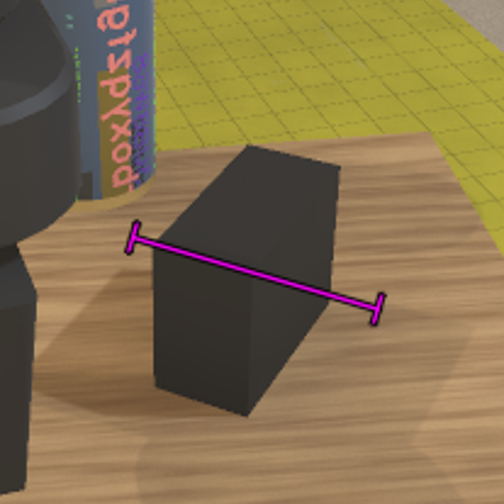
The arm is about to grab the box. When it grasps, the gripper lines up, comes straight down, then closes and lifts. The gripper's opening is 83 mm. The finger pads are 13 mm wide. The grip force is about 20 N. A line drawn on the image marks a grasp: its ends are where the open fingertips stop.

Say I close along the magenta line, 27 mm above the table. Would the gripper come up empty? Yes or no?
No
